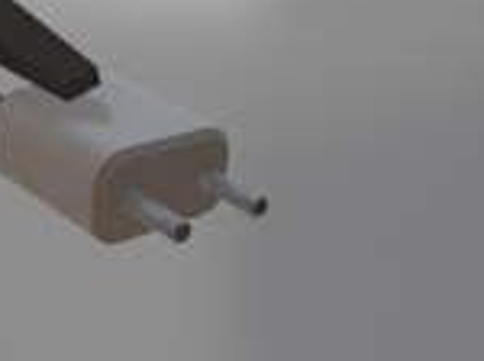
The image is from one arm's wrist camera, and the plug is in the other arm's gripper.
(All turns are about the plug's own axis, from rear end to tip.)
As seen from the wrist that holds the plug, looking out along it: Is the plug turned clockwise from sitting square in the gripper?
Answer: No

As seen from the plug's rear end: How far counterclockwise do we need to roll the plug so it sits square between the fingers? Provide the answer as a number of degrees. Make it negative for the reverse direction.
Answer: -17

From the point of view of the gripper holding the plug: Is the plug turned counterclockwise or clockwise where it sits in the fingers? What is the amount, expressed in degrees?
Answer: Counterclockwise, 17°

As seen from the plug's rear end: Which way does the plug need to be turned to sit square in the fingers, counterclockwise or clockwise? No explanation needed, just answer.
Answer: Clockwise
